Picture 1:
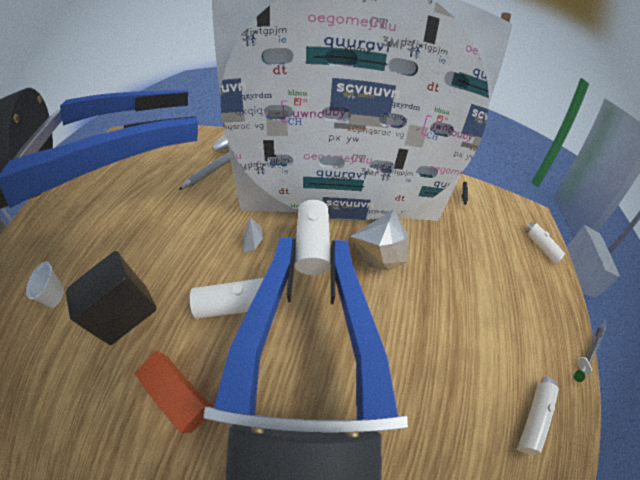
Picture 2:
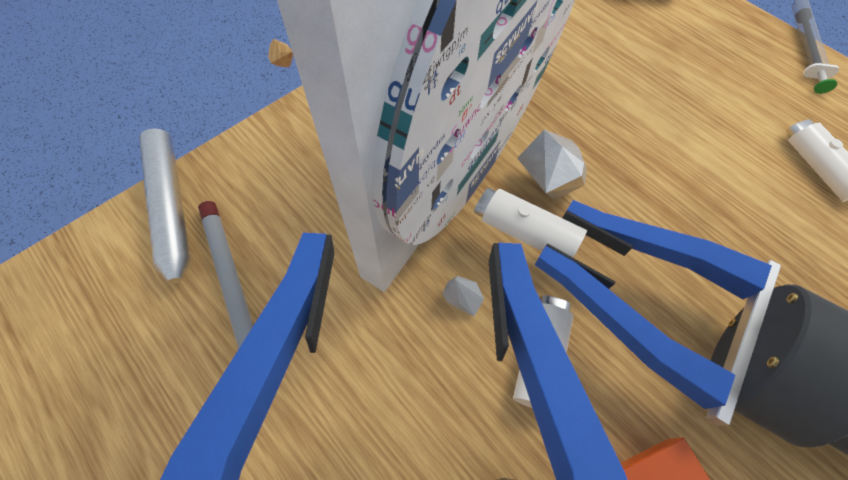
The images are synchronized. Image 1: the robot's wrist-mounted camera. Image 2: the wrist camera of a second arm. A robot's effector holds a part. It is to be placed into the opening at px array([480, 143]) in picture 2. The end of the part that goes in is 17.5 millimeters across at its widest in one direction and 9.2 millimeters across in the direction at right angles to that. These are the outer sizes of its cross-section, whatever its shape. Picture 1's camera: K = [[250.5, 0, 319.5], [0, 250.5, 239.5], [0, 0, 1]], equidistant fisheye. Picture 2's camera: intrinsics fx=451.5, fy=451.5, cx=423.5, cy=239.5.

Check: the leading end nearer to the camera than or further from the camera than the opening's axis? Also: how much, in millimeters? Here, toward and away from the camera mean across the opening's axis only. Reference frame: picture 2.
further, 18.0 mm

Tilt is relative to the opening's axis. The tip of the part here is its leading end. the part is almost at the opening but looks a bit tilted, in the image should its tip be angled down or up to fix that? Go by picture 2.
its tip should be angled up.

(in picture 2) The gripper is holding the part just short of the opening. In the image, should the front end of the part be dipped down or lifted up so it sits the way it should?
up
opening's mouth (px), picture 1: (331, 162)
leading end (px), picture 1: (313, 203)
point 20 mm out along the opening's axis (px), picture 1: (332, 178)
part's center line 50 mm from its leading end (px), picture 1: (312, 256)
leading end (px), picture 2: (480, 200)
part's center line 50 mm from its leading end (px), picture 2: (564, 241)
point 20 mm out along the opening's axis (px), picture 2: (514, 161)
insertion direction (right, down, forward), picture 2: [-0.84, -0.49, 0.23]
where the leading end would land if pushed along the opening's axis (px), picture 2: (463, 190)
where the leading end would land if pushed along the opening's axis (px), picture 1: (313, 194)
